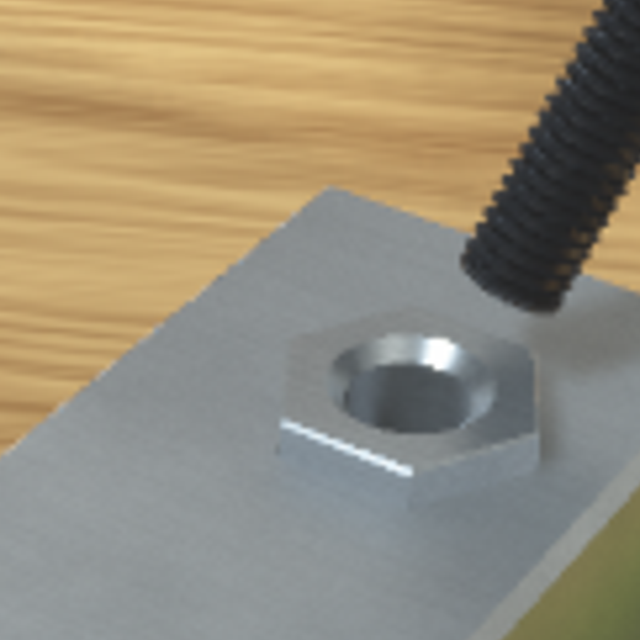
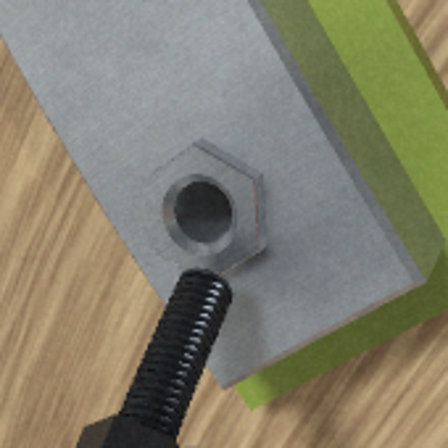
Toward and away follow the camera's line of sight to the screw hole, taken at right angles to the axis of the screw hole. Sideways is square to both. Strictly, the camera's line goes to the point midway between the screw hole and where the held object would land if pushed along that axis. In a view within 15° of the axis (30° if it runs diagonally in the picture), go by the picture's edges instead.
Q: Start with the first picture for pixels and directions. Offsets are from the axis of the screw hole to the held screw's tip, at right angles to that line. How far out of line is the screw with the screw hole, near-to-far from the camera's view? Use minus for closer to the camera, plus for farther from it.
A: +10 mm
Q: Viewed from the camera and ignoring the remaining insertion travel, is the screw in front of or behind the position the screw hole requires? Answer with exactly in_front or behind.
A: behind
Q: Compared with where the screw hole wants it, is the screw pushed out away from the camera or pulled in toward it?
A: Pushed out
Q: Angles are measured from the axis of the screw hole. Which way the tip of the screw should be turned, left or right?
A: It should be turned to the right.
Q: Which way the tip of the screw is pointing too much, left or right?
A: It points too much to the left.
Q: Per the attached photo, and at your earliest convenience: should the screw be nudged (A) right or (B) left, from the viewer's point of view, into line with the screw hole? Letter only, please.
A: B
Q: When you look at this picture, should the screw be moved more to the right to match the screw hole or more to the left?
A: left
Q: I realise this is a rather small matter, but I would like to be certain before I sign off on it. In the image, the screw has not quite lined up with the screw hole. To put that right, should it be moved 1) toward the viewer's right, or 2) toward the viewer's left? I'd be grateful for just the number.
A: 2
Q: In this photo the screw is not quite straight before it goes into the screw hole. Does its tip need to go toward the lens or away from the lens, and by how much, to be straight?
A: Away from the lens, 12°
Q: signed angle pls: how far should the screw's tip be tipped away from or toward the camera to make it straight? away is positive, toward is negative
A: +12°
